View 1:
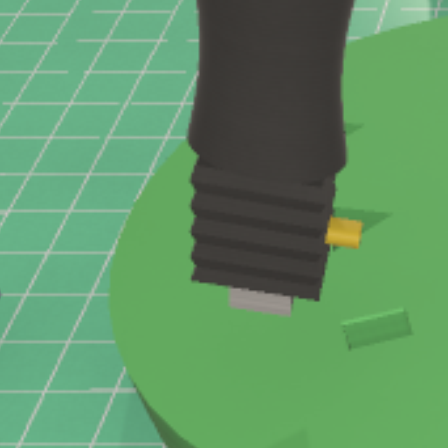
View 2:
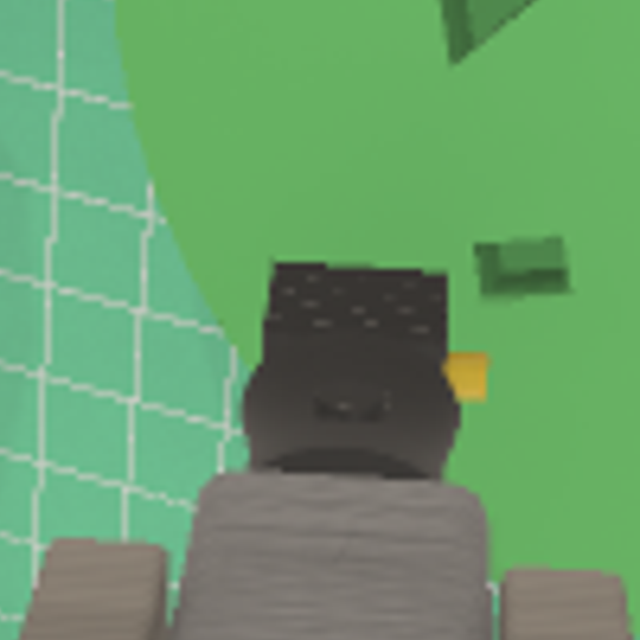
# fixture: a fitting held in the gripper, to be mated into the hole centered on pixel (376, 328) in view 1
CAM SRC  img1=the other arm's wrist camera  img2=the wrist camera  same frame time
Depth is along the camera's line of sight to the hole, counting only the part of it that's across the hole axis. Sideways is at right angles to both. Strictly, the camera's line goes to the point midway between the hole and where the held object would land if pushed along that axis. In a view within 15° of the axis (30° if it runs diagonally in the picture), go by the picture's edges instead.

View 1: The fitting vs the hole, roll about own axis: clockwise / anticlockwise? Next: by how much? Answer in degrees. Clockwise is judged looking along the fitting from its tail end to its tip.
Clockwise, 14 deg

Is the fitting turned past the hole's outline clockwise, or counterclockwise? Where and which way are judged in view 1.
clockwise

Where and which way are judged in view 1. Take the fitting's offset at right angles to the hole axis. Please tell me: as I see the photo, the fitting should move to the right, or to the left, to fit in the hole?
To the right

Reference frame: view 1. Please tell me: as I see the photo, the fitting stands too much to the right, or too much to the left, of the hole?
Too much to the left

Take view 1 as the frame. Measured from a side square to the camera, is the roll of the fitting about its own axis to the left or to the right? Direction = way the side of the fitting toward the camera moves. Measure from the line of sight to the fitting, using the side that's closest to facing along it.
Left

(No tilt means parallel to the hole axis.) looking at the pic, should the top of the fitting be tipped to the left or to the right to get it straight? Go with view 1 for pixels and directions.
left

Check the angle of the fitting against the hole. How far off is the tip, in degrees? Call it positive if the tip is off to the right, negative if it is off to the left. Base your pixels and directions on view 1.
-17°
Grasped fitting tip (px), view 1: (262, 301)
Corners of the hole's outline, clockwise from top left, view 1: (342, 323), (403, 309), (409, 333), (348, 348)
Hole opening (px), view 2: (520, 269)
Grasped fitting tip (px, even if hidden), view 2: (358, 316)
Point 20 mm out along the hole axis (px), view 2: (441, 376)
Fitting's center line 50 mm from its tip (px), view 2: (333, 627)
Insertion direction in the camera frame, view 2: [0.31, -0.55, 0.77]
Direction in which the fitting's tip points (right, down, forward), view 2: [0.02, -0.54, 0.84]
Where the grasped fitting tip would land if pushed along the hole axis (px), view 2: (388, 281)
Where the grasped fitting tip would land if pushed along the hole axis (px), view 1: (280, 351)

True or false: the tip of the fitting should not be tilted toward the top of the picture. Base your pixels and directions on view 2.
False

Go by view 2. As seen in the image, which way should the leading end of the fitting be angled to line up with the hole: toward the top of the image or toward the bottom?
top
